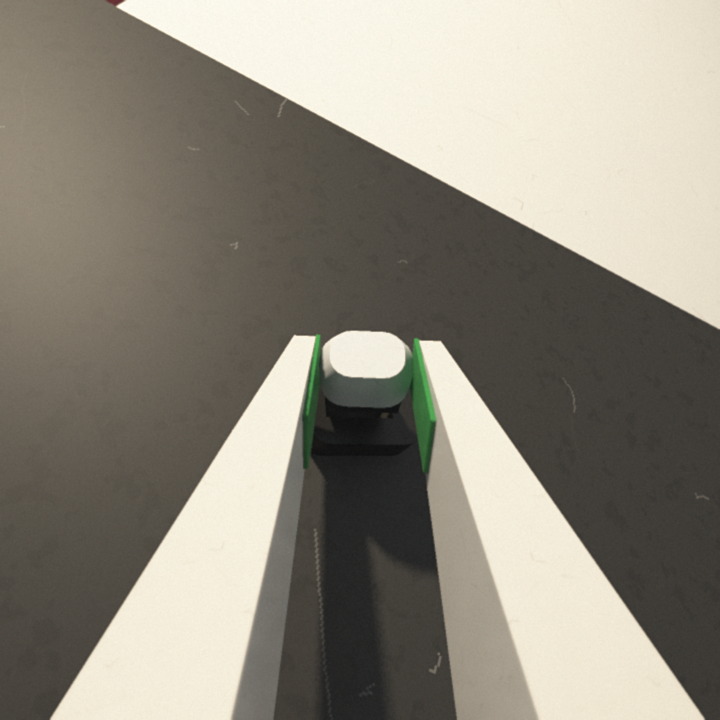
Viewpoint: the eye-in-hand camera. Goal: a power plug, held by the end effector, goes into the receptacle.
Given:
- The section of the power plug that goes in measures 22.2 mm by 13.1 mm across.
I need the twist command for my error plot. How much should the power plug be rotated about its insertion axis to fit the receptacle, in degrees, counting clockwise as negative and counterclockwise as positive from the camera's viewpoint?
7°
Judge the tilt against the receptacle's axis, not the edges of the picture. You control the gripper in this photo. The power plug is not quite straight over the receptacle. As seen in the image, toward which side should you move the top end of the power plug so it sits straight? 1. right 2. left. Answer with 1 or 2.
1
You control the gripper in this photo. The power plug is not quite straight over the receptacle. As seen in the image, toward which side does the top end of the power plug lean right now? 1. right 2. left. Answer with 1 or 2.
2
